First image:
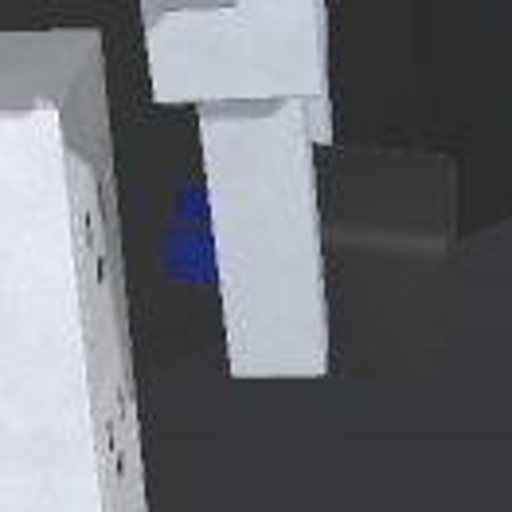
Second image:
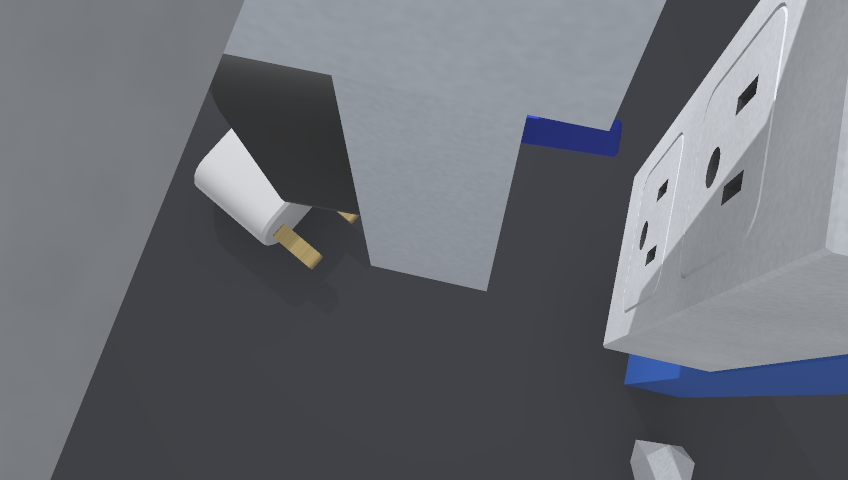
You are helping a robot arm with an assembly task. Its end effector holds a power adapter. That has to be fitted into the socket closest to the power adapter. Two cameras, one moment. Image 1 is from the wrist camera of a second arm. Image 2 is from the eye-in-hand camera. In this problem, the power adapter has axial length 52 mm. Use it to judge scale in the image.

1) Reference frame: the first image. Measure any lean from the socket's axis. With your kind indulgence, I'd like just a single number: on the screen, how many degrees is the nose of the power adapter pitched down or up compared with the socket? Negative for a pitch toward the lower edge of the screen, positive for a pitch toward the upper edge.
+6.6°
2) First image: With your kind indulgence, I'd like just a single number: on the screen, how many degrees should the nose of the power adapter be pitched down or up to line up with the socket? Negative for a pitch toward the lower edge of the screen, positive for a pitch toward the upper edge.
-6.6°
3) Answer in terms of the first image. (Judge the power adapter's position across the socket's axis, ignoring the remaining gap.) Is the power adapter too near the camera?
Yes
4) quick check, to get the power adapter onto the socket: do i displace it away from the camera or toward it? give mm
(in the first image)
away from the camera, 2 mm
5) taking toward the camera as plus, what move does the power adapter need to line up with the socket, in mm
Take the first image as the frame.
-2 mm
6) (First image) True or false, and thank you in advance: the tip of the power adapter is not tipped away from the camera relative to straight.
True
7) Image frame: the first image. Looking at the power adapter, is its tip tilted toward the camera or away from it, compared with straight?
toward
